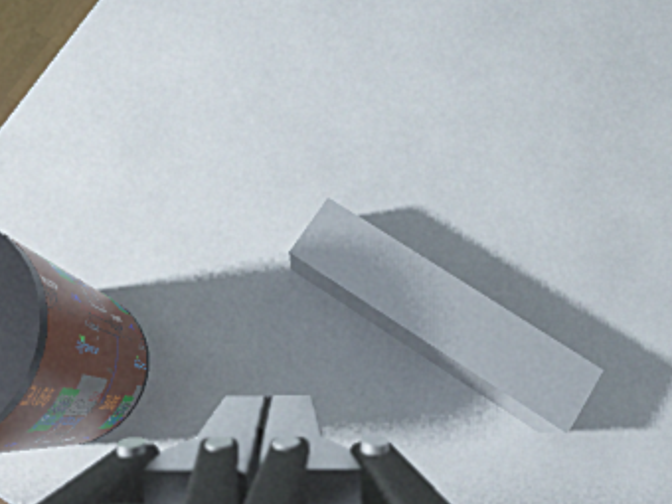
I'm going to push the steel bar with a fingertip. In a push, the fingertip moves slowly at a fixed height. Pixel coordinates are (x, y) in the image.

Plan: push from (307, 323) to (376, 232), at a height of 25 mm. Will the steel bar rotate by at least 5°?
Yes
